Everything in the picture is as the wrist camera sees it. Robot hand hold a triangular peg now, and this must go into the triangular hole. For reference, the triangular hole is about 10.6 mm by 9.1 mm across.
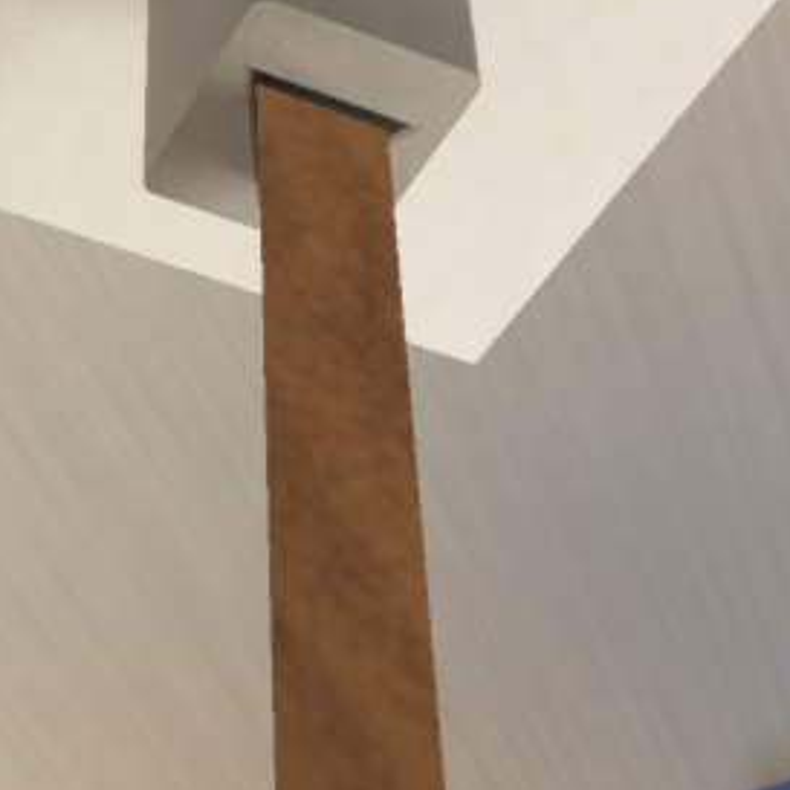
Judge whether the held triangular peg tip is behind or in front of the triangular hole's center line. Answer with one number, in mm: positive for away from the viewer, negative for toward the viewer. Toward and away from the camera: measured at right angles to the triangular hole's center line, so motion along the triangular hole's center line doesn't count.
-0.2
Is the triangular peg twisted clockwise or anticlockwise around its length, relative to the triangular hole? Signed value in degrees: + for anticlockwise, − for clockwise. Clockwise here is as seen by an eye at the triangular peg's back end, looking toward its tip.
0.0
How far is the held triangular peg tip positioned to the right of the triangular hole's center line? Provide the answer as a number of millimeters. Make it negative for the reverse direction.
-0.3
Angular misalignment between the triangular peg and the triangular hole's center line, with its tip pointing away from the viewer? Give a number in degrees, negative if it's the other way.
0.0
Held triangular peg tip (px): (303, 135)
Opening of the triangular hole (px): (308, 135)
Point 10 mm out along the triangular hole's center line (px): (314, 256)
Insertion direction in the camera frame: [0.01, -0.70, 0.72]
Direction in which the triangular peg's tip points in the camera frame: [0.01, -0.70, 0.72]
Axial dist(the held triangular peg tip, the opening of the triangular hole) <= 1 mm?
Yes
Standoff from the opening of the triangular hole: 0.2 mm
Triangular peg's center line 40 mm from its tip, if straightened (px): (331, 720)
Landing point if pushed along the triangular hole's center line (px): (303, 133)
